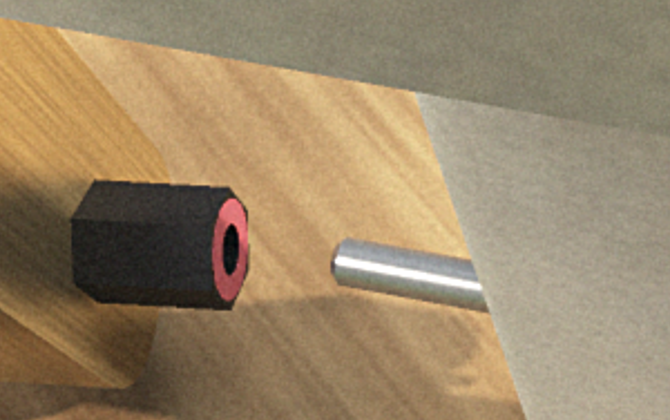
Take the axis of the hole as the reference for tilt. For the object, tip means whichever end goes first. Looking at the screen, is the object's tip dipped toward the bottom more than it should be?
No
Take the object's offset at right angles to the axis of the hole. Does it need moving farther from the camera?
Yes.
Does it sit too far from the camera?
No.
